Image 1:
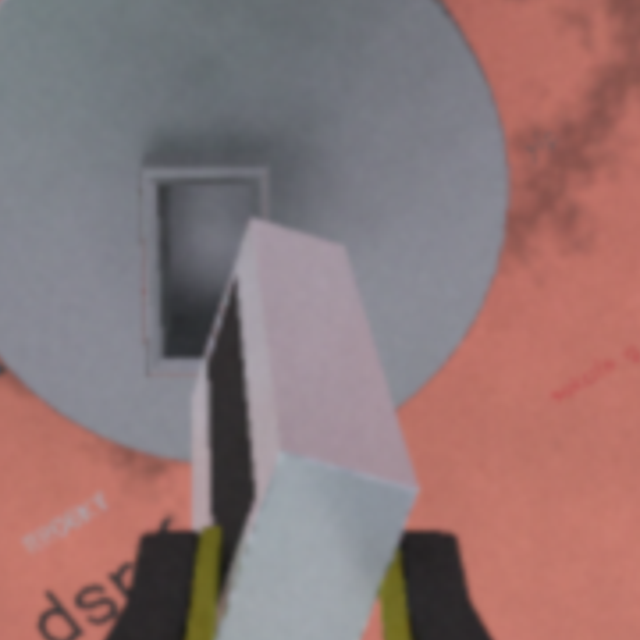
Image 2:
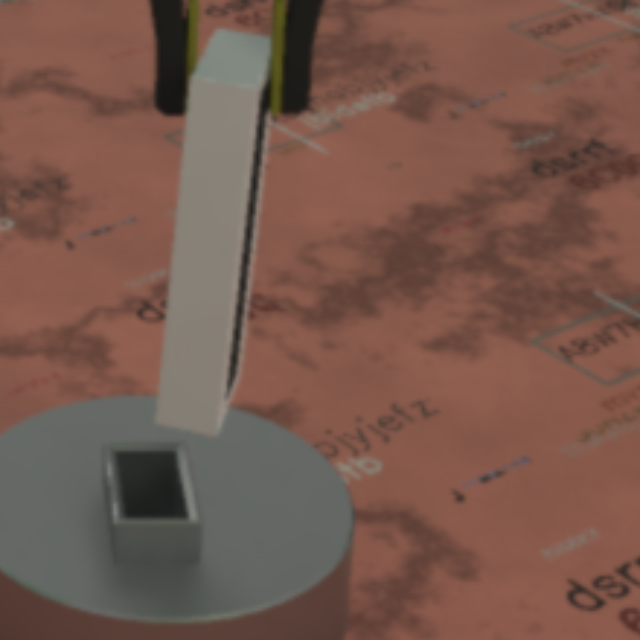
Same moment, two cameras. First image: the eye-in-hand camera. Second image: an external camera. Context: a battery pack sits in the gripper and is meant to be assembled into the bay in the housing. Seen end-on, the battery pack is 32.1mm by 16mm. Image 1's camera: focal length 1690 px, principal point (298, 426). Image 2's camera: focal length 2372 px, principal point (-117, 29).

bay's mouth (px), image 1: (204, 276)
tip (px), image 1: (267, 321)
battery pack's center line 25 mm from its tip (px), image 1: (274, 373)
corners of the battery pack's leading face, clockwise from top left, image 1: (250, 216), (344, 245), (282, 420), (192, 394)
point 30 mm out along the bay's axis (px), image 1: (195, 329)
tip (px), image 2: (198, 400)
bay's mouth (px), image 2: (151, 479)
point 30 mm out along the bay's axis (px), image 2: (154, 382)
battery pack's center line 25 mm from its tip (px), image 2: (207, 316)
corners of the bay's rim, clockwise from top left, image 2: (115, 445), (176, 445), (190, 515), (125, 516)
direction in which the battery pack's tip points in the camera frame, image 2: [-0.04, 0.92, 0.39]
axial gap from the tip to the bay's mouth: 24.6 mm
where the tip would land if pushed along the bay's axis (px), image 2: (195, 479)
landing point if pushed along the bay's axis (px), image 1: (269, 277)

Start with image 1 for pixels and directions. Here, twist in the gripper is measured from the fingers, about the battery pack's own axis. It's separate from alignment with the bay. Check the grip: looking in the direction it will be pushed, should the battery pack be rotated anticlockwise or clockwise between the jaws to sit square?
It should be rotated anticlockwise between the jaws.

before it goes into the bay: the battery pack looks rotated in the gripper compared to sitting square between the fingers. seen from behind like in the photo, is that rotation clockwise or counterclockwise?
clockwise

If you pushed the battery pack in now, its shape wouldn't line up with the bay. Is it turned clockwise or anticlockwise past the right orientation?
It's turned clockwise past it.

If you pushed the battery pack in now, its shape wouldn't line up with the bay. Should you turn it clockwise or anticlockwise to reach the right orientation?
Turn it anticlockwise.

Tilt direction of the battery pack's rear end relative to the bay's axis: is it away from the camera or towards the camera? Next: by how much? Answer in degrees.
0.4° towards

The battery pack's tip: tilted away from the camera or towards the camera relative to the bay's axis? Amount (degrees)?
0.4° away

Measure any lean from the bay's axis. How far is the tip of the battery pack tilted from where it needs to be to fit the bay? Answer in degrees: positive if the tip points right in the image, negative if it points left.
-3.4°
